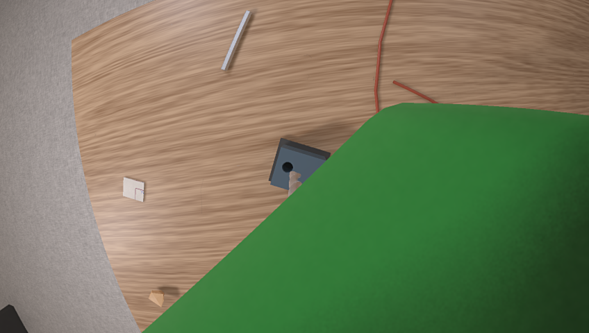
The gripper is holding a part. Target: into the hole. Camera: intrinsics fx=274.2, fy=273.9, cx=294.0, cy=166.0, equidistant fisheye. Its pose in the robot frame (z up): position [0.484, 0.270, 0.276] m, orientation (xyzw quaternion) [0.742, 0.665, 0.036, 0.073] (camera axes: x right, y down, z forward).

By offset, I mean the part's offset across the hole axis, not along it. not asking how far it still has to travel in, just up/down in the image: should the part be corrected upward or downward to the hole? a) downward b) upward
a
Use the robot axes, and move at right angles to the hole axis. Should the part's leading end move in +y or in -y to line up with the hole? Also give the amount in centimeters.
0.85 cm -y
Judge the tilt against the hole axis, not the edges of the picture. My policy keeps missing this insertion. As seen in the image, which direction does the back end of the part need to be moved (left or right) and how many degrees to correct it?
Left, 2.5 degrees
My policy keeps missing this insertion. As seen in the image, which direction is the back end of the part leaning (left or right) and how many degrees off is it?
Right, 2.5 degrees
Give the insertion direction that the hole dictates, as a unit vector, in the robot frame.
[0.00, 0.00, -1.00]
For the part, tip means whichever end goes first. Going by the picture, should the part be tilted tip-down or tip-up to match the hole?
tip-down
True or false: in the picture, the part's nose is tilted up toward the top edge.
True
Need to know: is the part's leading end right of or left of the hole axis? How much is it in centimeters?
0.84 cm right
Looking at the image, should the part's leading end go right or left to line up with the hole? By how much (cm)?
0.84 cm left
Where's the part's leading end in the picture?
(295, 174)
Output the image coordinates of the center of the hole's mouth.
(287, 167)
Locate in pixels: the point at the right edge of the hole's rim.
(293, 167)
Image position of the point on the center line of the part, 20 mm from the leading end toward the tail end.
(295, 182)
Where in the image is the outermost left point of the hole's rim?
(282, 167)
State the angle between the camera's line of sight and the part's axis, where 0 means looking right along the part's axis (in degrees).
14.5
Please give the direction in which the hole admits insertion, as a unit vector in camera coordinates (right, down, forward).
[0.04, -0.16, 0.99]
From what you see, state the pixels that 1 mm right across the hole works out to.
1.1
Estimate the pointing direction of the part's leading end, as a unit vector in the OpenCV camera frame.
[0.00, -0.22, 0.97]
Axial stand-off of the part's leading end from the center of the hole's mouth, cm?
Can't tell exactly from nearly end-on: roughly 2.80 to 5.30 cm. A side view would help.
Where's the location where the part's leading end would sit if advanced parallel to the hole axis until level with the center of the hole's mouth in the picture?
(297, 165)
